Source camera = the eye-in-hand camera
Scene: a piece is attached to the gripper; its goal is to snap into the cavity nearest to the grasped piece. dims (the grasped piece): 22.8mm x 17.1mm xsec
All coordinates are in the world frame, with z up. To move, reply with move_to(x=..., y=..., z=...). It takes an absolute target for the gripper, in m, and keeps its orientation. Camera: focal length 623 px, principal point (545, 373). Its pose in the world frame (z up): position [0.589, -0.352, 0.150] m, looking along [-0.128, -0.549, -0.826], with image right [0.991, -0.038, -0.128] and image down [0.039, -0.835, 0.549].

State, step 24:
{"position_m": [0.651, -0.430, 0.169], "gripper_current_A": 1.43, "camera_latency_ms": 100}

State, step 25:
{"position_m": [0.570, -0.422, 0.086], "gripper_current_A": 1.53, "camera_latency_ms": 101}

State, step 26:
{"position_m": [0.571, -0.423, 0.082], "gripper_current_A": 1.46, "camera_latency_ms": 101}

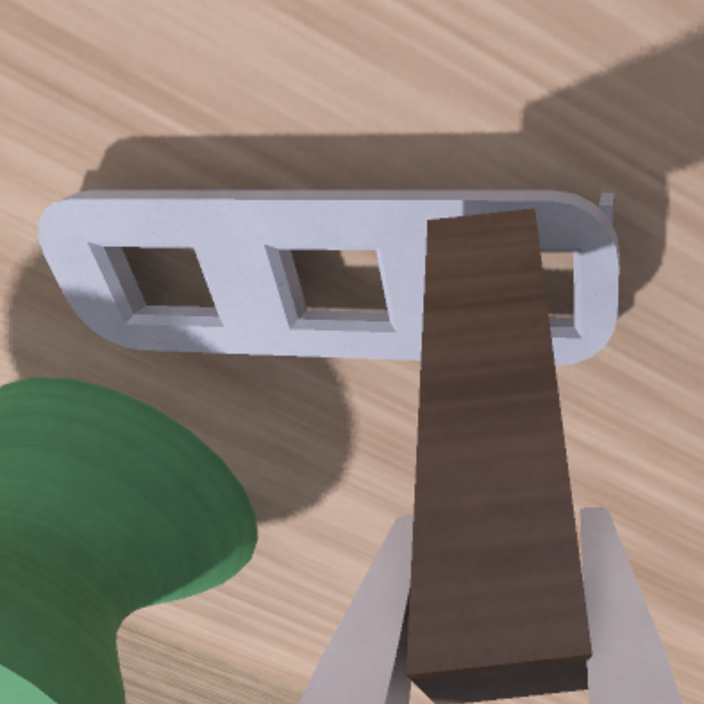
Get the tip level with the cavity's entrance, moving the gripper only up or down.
move_to(x=0.571, y=-0.423, z=0.077)
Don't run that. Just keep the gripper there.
move_to(x=0.571, y=-0.423, z=0.082)
